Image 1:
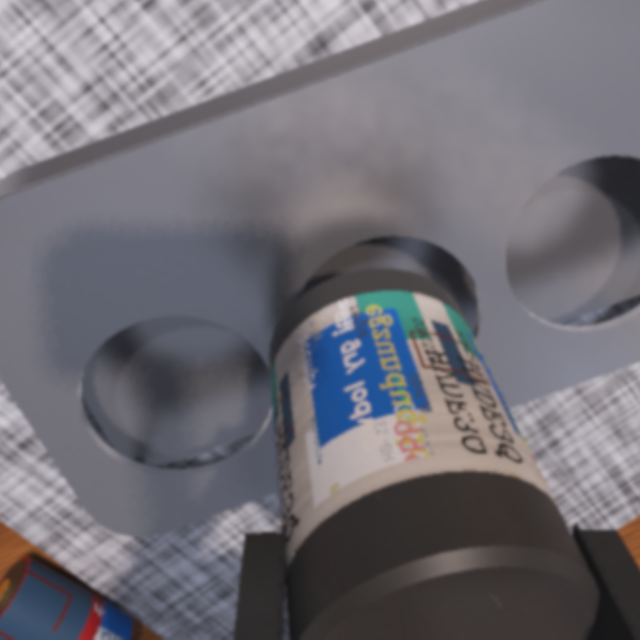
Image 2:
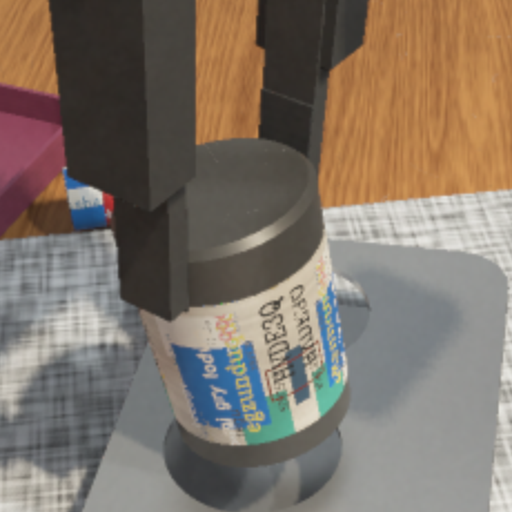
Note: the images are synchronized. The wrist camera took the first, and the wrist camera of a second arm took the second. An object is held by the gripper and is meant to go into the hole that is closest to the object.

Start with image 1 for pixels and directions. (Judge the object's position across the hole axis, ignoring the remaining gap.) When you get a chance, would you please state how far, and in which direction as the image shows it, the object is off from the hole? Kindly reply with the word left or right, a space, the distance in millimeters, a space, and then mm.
left 7.6 mm
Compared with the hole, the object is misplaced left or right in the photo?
Left
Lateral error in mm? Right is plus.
-7.6 mm
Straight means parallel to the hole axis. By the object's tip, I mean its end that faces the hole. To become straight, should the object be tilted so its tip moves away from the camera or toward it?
It should be tilted so its tip moves away from the camera.
